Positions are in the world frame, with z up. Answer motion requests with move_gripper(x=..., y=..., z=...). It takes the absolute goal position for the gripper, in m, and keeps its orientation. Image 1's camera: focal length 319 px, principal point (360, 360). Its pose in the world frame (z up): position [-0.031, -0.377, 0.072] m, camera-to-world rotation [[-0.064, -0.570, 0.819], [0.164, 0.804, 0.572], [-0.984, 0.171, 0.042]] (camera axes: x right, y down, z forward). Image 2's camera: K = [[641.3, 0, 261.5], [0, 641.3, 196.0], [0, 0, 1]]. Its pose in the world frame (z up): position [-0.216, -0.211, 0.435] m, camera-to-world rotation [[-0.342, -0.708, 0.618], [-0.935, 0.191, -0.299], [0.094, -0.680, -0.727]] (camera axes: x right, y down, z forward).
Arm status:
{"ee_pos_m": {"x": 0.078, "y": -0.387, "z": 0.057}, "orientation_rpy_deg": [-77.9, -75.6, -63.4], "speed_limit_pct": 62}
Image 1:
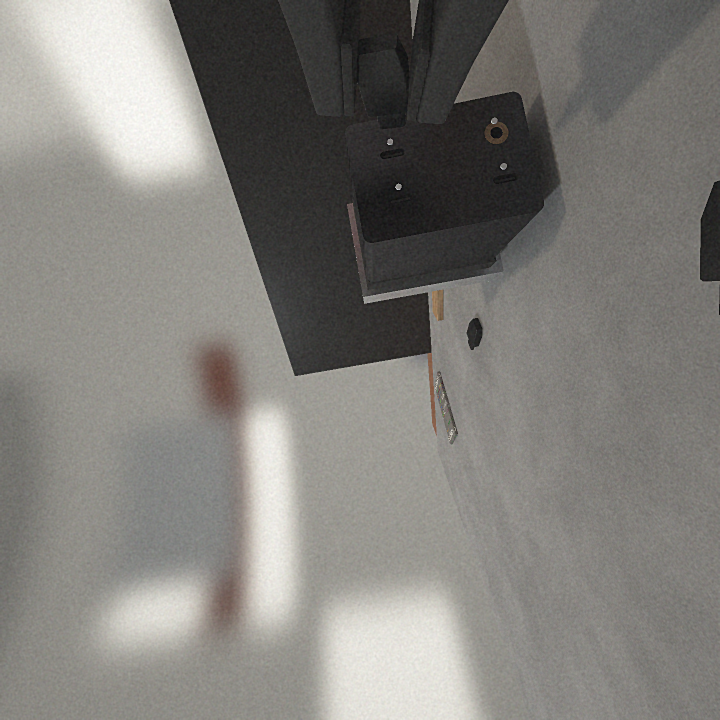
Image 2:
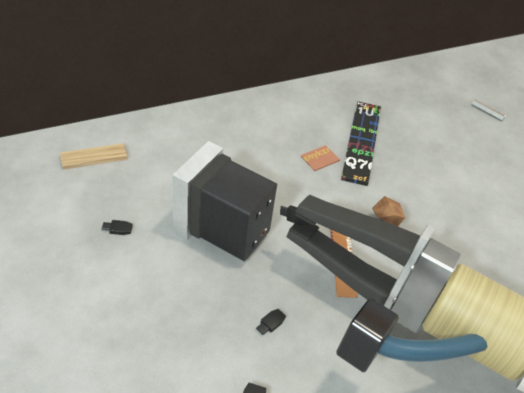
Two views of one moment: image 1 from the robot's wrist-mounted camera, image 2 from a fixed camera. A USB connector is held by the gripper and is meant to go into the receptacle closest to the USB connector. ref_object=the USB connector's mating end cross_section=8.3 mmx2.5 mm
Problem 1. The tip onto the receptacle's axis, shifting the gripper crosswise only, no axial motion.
move_gripper(x=0.078, y=-0.387, z=0.057)
